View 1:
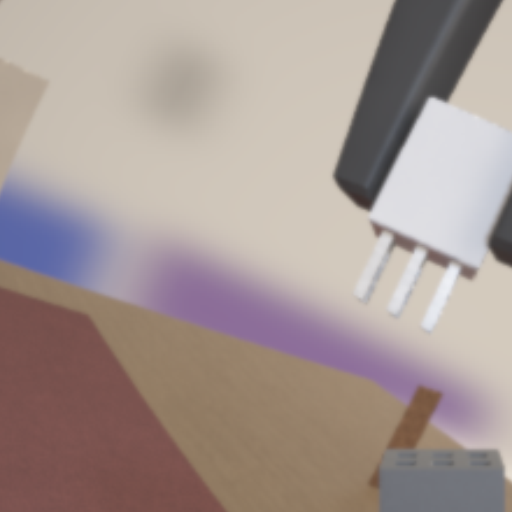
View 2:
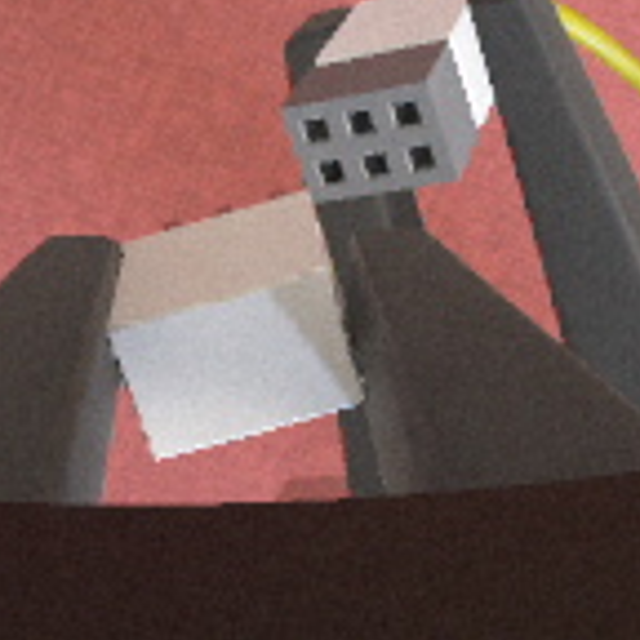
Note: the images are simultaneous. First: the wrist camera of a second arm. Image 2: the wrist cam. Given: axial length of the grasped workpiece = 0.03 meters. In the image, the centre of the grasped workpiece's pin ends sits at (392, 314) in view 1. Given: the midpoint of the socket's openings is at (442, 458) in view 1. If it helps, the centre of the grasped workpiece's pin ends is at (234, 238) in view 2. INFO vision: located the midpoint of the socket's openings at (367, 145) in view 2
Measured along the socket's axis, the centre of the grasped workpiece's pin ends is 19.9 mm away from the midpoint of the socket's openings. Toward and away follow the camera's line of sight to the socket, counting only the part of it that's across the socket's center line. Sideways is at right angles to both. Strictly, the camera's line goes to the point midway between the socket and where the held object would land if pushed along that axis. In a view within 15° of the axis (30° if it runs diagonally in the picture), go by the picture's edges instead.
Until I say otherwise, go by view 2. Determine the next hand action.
Swing the grasped workpiece's rear end 12° left and 23° to the far side, pivoting on its tip. Move the grasped workpiece 6.0 mm right and 3.7 mm to the near side. Then push it straight in.
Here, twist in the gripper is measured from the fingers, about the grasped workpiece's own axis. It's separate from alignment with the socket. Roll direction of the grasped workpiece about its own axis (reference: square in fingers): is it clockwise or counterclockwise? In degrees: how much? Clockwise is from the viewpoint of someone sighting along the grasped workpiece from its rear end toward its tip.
16° counterclockwise
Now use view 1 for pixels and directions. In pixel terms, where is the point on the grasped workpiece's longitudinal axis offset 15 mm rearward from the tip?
(438, 219)
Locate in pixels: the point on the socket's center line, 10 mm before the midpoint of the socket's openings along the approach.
(442, 387)
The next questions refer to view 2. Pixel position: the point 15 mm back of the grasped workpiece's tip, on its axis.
(235, 296)
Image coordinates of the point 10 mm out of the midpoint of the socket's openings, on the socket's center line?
(339, 192)
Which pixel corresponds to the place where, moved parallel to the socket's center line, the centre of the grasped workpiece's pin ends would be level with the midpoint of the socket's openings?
(302, 139)
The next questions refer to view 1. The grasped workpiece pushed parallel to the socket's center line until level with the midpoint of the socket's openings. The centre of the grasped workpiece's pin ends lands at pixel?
(394, 455)
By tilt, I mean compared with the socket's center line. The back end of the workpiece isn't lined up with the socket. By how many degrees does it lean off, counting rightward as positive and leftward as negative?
+25°
